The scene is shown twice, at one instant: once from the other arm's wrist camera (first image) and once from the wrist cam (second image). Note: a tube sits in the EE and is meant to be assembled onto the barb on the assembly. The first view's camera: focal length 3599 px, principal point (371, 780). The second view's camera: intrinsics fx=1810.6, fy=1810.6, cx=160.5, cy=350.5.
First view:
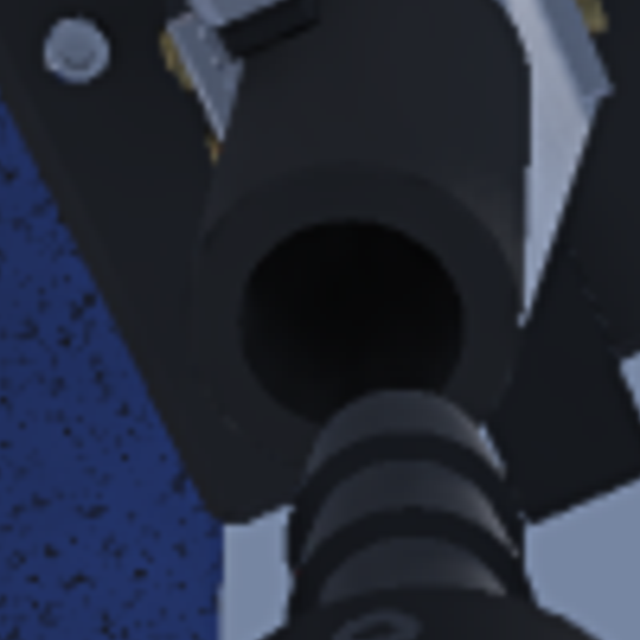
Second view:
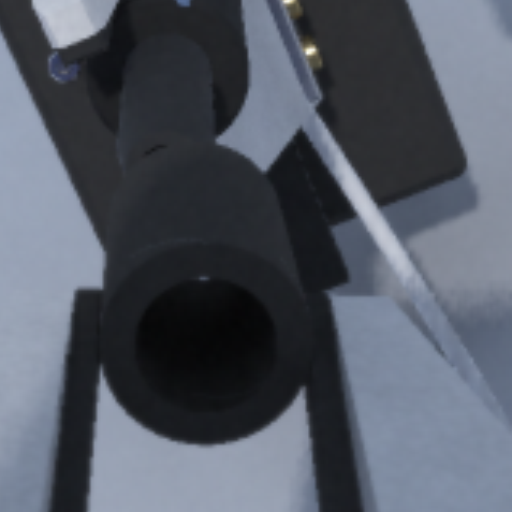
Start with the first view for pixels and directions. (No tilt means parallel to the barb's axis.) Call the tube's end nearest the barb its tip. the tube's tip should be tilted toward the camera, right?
yes

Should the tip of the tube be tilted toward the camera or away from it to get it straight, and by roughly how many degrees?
Toward the camera, 2.6°

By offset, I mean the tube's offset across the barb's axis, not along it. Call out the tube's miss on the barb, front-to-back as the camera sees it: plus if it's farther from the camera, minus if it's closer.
-1.9 mm

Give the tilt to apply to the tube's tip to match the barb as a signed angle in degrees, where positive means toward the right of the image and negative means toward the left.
+4.4°

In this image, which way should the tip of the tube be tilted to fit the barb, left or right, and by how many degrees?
Right, 4.4 degrees

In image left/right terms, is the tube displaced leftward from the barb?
Yes

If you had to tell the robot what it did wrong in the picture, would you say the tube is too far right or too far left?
I'd say it's too far left.

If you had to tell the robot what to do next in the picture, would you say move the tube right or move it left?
I'd say move it right.
